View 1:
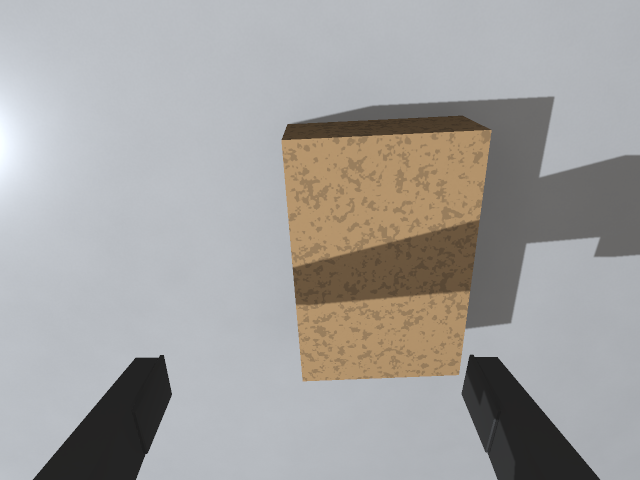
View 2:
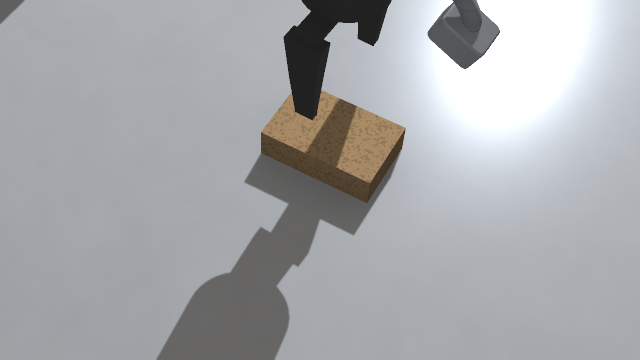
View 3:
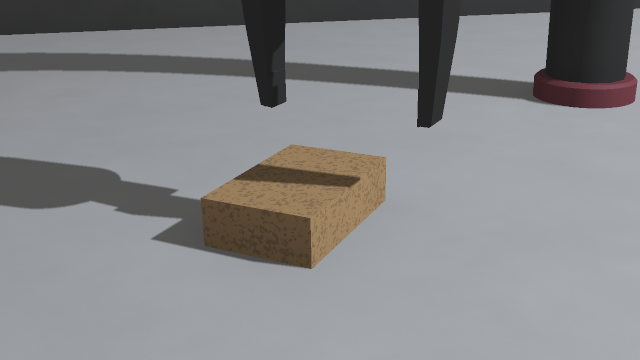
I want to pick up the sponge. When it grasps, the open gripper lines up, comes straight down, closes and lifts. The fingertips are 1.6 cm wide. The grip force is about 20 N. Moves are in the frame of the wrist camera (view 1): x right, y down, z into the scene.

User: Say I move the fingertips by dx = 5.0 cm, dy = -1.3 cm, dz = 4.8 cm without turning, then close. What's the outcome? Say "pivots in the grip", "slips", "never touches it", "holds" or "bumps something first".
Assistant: bumps something first

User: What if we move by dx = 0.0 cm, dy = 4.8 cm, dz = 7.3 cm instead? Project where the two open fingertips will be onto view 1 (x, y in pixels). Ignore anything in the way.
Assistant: (225, 425) and (410, 424)

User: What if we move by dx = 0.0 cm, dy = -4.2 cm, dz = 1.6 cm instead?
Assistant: (185, 234) and (447, 234)

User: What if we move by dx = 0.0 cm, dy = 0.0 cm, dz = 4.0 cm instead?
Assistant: (206, 341) and (429, 341)

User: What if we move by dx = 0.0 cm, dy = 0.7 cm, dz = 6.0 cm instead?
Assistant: (219, 346) and (416, 345)
